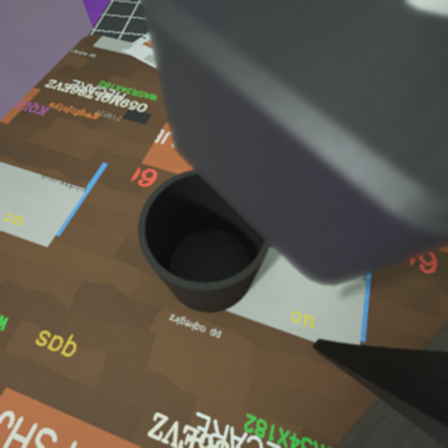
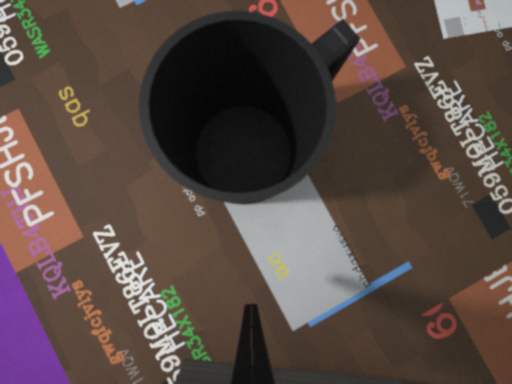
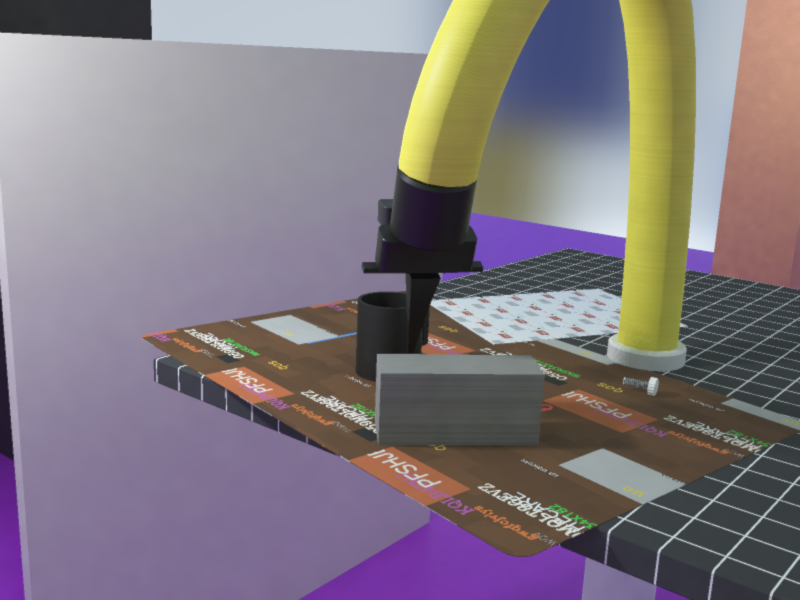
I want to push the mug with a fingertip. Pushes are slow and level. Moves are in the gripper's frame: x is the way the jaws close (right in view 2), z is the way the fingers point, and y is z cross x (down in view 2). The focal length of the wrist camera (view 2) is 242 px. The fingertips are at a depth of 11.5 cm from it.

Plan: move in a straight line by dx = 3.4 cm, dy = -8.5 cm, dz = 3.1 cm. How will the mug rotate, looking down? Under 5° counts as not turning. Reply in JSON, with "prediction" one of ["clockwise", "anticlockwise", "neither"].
{"prediction": "anticlockwise"}

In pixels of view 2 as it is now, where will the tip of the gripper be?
(315, 119)

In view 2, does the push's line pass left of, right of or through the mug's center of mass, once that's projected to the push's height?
Right of it

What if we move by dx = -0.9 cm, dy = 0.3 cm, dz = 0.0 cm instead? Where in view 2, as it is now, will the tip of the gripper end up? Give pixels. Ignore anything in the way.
(231, 311)

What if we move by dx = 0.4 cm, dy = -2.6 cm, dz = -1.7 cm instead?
(260, 282)

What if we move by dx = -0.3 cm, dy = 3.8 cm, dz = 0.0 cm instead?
(246, 368)

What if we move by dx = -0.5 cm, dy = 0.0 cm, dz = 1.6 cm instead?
(240, 284)

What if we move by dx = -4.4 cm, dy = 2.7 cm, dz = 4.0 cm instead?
(183, 298)

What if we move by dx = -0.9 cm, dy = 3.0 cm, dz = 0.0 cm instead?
(235, 356)

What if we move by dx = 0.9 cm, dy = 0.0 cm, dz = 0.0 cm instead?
(271, 306)
